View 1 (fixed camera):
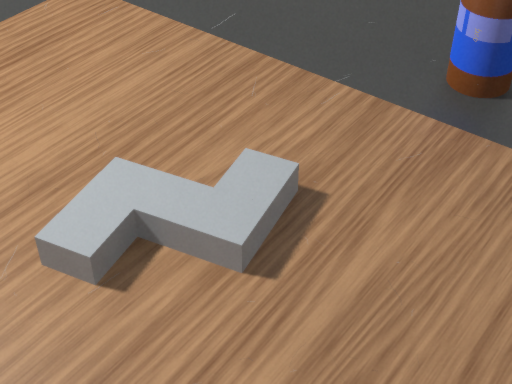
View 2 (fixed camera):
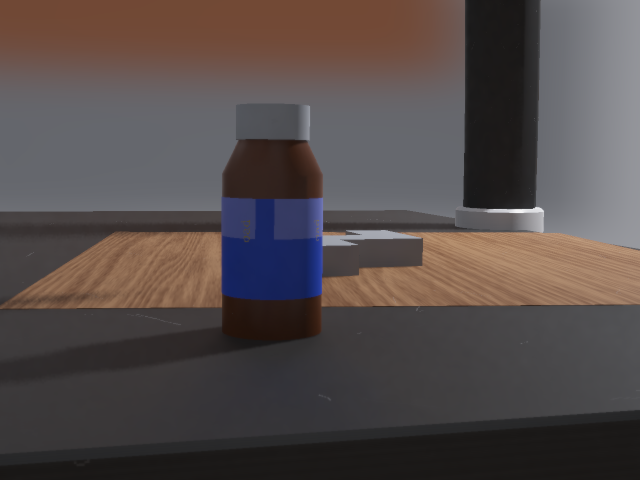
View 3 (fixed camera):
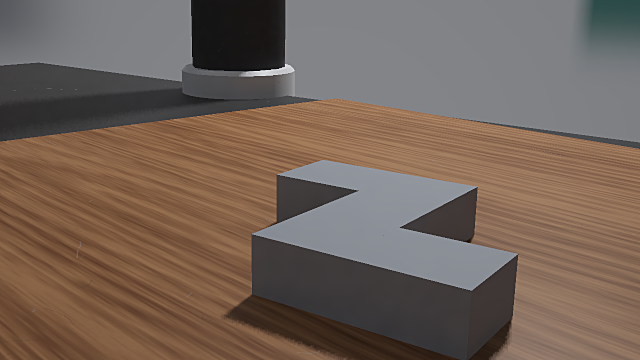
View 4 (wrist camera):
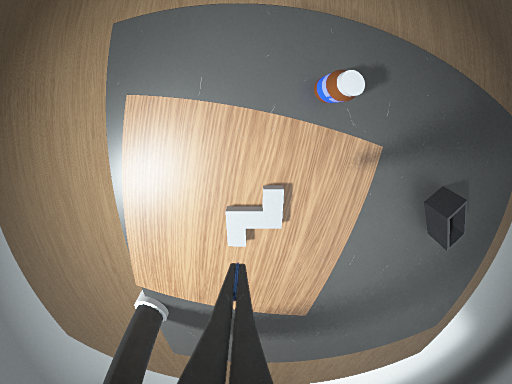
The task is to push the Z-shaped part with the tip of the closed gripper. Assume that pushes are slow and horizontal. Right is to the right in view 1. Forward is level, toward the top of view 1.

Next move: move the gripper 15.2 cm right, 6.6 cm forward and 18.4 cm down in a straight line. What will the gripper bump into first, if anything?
The table
